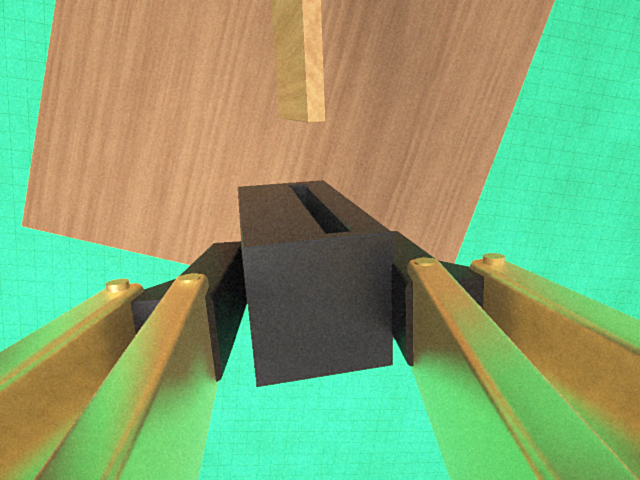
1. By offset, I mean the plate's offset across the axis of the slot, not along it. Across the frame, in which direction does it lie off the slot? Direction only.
left
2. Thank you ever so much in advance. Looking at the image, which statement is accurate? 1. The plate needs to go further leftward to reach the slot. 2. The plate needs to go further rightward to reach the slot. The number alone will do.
2
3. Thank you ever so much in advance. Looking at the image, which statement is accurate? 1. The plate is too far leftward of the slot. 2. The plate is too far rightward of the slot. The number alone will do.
1
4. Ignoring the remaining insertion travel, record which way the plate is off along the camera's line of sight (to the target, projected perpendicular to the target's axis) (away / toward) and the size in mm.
Away, 7.4 mm
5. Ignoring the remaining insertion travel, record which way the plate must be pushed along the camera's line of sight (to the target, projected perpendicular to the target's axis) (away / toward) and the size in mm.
Toward, 7.4 mm
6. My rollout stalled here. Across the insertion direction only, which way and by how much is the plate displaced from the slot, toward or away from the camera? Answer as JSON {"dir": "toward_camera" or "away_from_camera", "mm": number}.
{"dir": "away_from_camera", "mm": 7.4}
